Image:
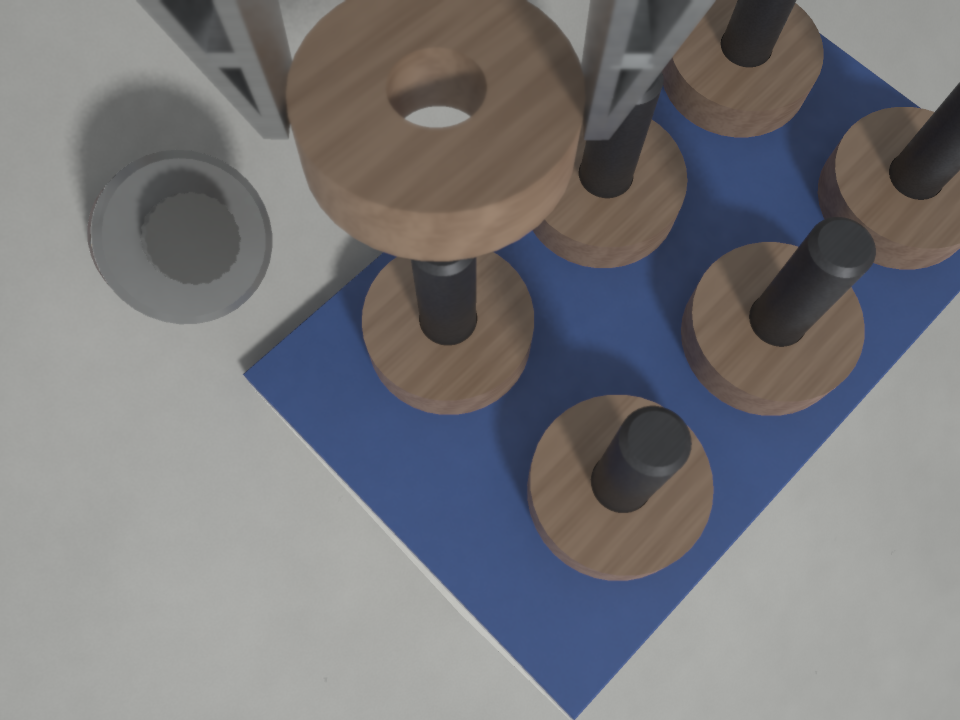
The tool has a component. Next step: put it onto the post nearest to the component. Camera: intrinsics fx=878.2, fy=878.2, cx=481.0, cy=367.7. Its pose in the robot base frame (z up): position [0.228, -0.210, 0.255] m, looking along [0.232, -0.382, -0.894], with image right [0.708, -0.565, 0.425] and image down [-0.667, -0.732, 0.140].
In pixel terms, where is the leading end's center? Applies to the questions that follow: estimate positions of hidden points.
(438, 143)
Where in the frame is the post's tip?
(442, 241)
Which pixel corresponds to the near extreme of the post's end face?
(444, 266)
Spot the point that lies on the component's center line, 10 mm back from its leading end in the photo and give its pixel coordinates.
(437, 103)
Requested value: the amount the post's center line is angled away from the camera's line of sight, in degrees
27 degrees
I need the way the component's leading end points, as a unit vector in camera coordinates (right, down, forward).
[-0.02, 0.40, 0.92]
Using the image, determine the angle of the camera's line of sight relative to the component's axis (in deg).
38 degrees
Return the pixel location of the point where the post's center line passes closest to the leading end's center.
(433, 120)
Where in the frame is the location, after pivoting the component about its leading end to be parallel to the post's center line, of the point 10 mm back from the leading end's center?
(436, 107)
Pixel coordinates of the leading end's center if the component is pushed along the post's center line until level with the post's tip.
(446, 260)
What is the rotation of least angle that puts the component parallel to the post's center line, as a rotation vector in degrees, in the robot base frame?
[3, -3, 2]
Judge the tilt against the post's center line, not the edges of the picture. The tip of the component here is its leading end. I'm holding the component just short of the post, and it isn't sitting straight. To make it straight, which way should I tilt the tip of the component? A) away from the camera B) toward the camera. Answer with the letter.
A
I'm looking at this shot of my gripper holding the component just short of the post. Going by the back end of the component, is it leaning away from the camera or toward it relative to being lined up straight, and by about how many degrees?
Away from the camera, 5°
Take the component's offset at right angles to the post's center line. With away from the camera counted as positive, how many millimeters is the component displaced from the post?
-4.6 mm
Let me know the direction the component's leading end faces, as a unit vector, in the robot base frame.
[-0.07, -0.63, -0.77]
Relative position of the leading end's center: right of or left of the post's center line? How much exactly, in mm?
Right, 0.6 mm
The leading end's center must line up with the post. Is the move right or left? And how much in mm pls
Left, 0.6 mm
